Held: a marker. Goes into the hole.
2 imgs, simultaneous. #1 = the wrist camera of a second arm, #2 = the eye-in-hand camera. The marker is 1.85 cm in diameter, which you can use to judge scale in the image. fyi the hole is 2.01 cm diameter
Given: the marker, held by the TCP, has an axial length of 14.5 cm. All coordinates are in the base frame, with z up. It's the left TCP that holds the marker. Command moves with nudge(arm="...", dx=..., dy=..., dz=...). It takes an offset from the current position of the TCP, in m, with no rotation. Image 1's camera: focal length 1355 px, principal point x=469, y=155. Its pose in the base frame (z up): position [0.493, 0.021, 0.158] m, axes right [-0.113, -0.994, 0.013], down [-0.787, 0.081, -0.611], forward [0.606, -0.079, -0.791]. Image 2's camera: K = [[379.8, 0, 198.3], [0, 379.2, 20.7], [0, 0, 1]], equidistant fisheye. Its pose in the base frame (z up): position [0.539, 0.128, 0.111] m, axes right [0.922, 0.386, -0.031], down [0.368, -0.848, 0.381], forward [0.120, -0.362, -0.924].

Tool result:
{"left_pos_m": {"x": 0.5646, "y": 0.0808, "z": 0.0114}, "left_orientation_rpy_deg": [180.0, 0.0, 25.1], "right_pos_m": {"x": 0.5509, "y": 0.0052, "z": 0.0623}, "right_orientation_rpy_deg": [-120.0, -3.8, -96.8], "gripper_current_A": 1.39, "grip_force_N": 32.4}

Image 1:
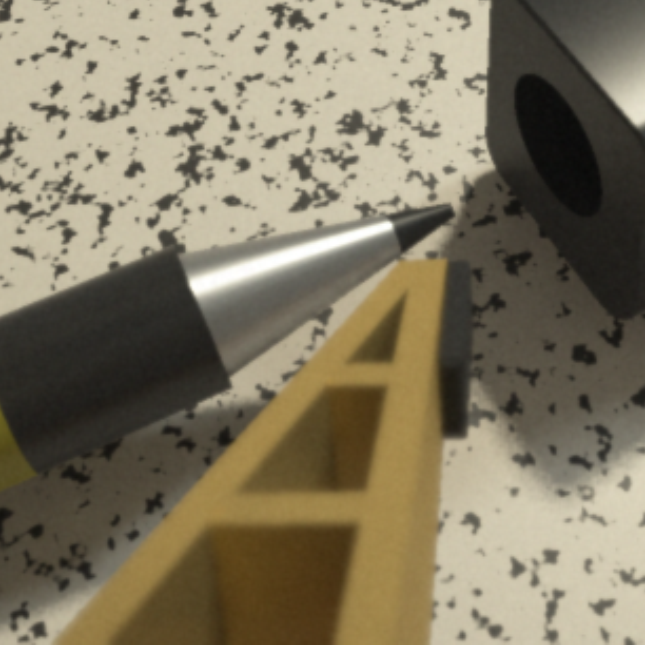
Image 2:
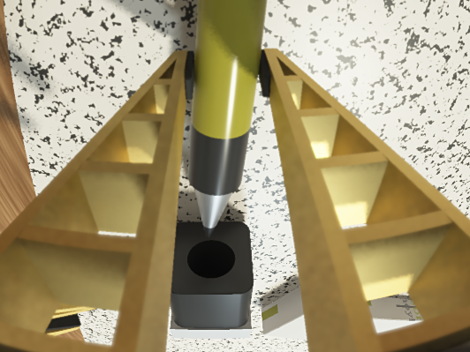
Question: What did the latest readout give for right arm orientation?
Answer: [-120.0, -3.8, -96.8]
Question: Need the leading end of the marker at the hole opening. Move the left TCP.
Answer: nudge(arm="left", dx=0.0077, dy=-0.0142, dz=0.0012)
